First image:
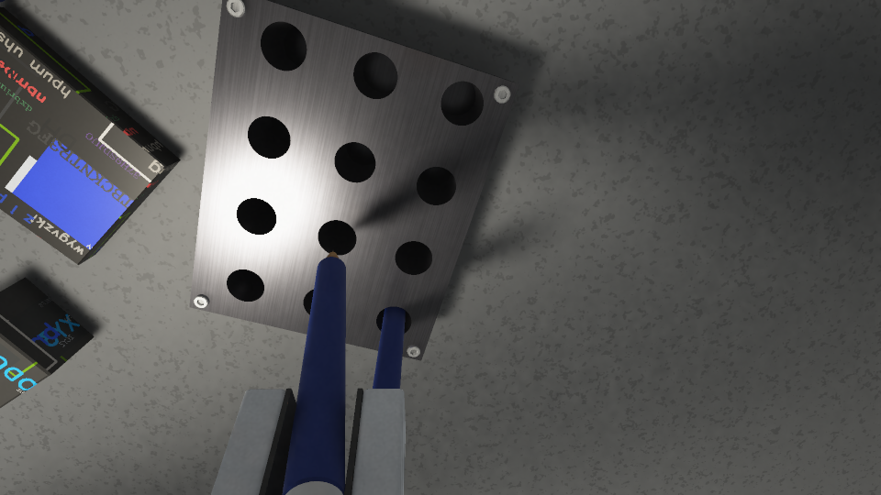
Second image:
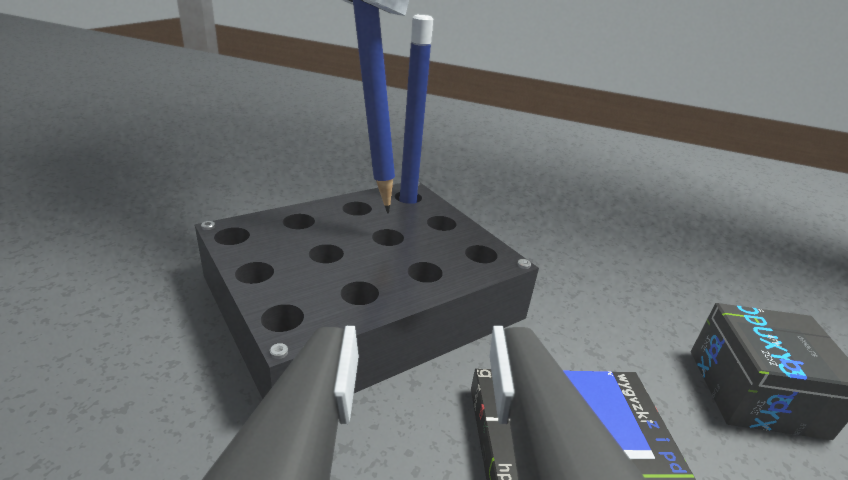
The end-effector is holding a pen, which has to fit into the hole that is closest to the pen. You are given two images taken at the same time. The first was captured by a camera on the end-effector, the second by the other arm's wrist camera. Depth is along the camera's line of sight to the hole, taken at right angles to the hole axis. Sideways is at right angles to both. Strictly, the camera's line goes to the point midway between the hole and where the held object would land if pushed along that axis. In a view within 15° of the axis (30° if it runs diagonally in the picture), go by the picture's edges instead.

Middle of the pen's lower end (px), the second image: (388, 213)
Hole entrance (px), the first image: (337, 238)

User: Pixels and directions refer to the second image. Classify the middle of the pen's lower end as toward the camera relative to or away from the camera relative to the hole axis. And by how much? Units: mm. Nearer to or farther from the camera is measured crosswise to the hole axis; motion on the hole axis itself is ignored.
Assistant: 0 mm
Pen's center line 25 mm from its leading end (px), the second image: (383, 167)

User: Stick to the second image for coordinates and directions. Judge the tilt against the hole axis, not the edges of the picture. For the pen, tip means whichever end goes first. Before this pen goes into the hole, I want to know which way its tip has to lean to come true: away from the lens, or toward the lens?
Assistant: Away from the lens
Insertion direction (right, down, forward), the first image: [-0.03, -0.40, 0.92]
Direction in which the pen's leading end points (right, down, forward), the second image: [0.06, 0.88, 0.47]
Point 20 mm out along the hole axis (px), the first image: (328, 256)
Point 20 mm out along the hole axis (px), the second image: (390, 204)
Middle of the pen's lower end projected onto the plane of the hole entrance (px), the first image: (339, 237)
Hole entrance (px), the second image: (388, 237)

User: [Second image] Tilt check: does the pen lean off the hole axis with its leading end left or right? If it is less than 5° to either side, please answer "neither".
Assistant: Right

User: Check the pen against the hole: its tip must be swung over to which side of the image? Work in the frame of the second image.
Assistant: Left
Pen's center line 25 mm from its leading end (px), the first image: (331, 275)
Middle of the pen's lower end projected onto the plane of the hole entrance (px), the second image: (386, 236)
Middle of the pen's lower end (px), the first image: (333, 251)
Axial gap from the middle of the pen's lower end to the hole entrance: 15 mm

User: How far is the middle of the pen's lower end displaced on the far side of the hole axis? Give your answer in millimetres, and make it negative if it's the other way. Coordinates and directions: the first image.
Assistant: 0

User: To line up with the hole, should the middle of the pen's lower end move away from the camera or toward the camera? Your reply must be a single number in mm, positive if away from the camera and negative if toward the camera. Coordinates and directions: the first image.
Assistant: 0
